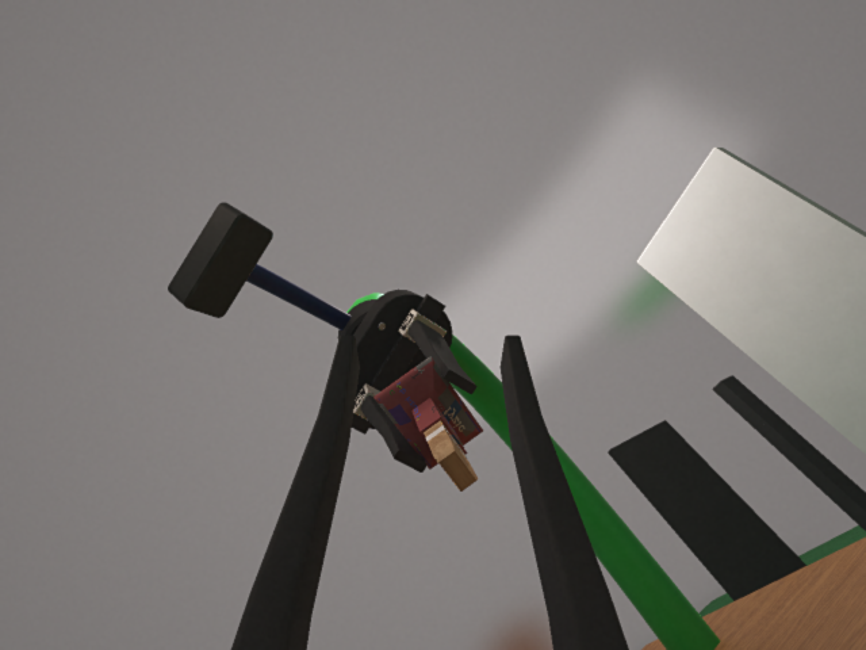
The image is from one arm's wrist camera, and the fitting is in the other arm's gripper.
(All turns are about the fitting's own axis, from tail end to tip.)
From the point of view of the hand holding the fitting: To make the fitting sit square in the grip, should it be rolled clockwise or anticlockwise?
clockwise
